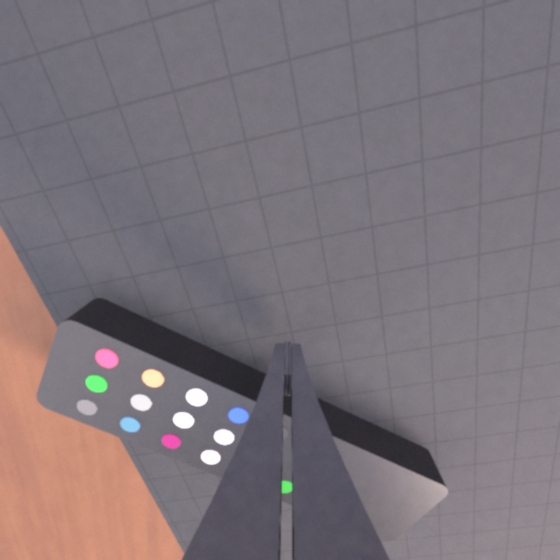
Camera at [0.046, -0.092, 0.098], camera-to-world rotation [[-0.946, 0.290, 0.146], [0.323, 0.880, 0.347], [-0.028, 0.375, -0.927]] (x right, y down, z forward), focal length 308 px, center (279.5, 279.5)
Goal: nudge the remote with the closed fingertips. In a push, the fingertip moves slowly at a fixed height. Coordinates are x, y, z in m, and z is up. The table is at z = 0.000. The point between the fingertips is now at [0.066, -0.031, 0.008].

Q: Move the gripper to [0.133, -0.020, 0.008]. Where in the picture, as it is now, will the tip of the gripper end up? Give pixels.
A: [138, 417]

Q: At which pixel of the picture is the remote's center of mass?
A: [255, 430]

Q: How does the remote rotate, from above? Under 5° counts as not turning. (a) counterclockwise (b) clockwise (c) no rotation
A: a
